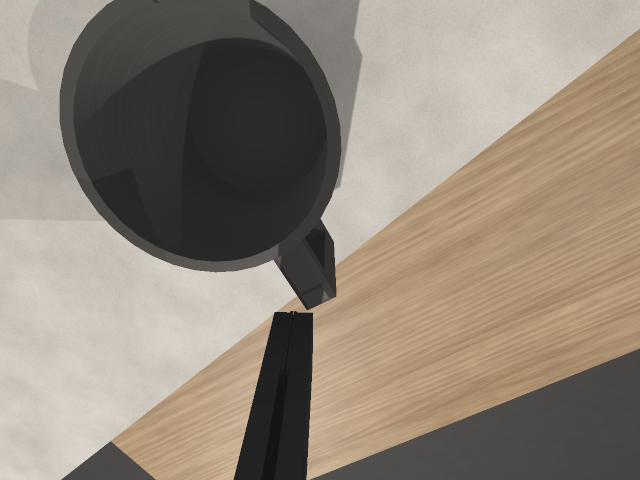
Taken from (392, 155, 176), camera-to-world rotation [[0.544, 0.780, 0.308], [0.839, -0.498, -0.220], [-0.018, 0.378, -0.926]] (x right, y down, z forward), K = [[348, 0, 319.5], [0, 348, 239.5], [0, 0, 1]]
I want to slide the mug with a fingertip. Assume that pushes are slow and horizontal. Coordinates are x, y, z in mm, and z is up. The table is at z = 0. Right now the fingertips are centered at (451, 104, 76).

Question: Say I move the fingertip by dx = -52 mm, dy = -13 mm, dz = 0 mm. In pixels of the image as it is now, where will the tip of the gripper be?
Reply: (166, 240)

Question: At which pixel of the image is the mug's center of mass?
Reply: (252, 146)

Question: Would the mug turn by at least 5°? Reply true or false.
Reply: true
